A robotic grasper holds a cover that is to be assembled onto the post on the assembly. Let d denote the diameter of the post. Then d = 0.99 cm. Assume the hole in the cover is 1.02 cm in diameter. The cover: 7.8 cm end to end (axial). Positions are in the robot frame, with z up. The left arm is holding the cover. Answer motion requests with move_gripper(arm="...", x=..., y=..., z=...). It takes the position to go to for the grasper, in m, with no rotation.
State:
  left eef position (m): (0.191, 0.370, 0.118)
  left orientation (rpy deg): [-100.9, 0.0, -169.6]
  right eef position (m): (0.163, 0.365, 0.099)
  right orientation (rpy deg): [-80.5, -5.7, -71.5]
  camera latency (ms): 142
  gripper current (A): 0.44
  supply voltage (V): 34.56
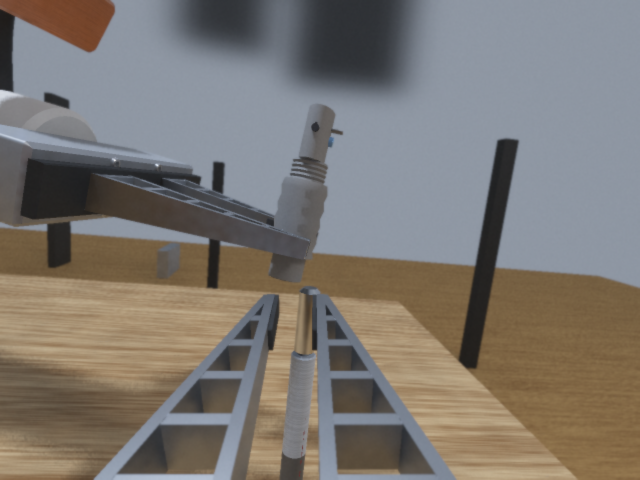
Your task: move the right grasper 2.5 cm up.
move_gripper(arm="right", x=0.163, y=0.365, z=0.124)
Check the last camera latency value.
142 ms
